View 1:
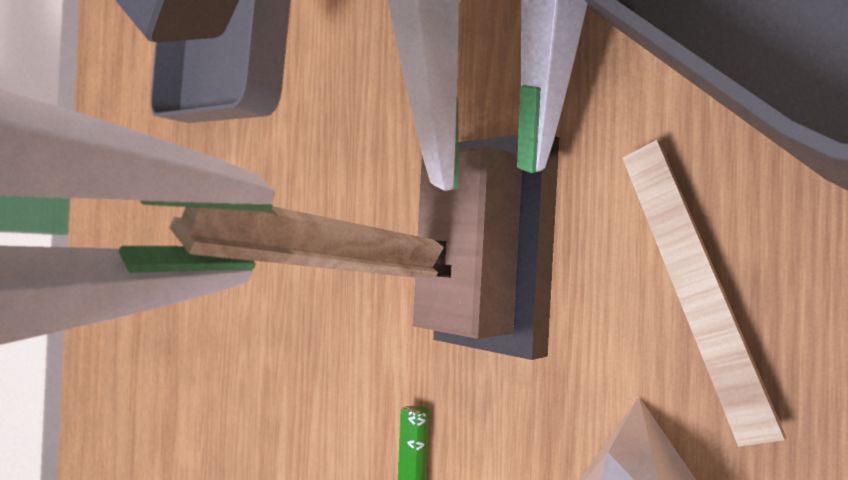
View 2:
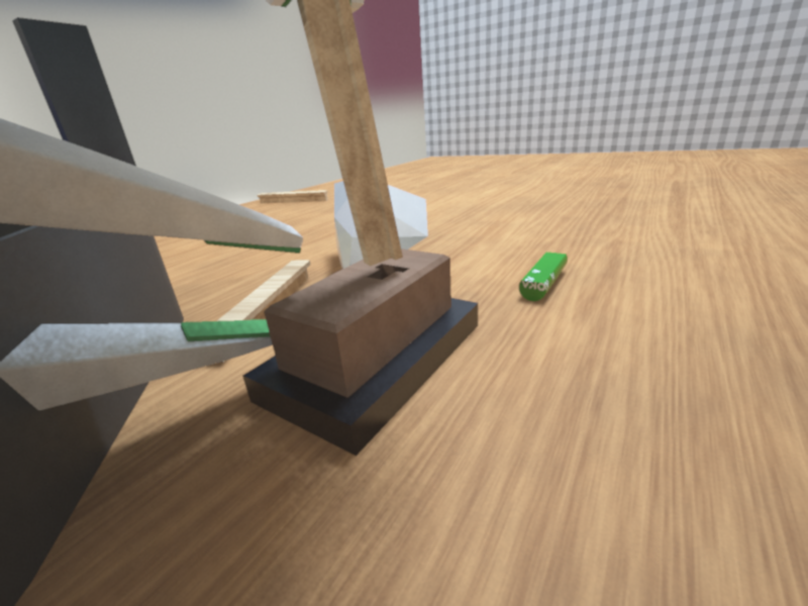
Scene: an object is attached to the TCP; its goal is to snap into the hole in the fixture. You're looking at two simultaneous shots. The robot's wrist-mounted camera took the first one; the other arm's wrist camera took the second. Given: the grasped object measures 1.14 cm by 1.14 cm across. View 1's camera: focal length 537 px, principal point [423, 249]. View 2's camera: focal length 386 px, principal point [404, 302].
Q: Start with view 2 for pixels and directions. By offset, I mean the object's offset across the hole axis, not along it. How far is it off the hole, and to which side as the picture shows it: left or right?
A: 0.8 mm to the left
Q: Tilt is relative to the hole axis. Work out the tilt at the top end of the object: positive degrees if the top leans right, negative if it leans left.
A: -7°
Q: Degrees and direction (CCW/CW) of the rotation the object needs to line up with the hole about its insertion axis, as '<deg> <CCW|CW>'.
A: 29 CCW
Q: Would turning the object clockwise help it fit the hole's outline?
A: No.
